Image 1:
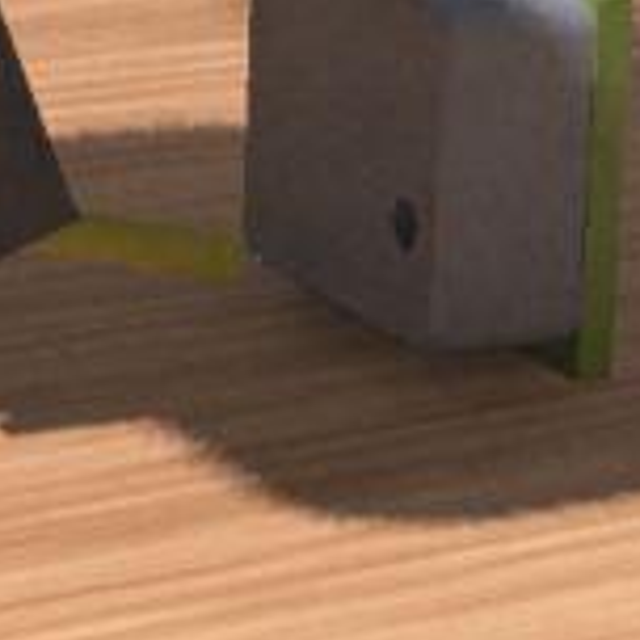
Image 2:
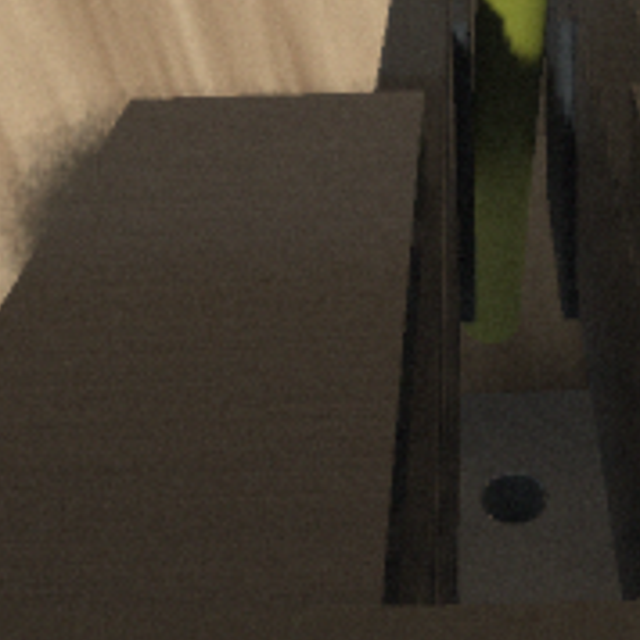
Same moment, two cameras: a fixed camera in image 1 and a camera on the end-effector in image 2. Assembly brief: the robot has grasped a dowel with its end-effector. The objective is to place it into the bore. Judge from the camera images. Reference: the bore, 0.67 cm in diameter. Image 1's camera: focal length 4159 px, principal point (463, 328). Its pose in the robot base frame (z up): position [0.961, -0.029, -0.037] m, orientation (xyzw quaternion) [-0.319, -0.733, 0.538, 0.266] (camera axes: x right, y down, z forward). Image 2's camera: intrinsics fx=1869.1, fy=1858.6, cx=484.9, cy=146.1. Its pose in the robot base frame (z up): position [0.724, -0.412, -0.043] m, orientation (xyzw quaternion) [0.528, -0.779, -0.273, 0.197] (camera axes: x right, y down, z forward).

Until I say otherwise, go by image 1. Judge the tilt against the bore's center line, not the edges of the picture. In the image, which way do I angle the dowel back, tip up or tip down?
Tip up
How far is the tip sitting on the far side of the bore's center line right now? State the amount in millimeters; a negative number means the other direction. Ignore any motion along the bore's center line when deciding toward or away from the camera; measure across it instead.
-1.4
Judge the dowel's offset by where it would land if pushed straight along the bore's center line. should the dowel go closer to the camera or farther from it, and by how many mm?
farther from the camera, 1.4 mm
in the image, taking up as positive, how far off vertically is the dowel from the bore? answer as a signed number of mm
-2.2 mm
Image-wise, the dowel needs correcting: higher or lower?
Higher
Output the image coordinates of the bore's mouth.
(403, 224)
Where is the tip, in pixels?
(232, 258)
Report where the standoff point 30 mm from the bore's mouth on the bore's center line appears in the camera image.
(187, 244)
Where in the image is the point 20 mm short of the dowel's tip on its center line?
(83, 234)
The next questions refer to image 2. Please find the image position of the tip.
(490, 318)
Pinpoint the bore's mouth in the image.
(513, 497)
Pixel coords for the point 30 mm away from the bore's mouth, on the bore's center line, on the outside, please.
(510, 291)
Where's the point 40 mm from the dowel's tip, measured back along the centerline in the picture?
(509, 48)
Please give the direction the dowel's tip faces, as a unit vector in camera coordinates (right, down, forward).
[-0.03, 0.61, 0.79]
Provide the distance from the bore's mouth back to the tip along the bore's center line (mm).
24.8 mm
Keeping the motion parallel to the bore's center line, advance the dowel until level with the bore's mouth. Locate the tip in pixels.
(495, 485)
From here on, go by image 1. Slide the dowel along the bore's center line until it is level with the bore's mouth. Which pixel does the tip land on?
(410, 240)
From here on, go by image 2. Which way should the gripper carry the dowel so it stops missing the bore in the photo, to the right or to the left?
It should carry it to the right.
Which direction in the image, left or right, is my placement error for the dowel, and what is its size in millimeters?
Left, 2.0 mm
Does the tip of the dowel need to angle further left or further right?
Further right
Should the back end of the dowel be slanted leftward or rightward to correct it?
It should be slanted leftward.
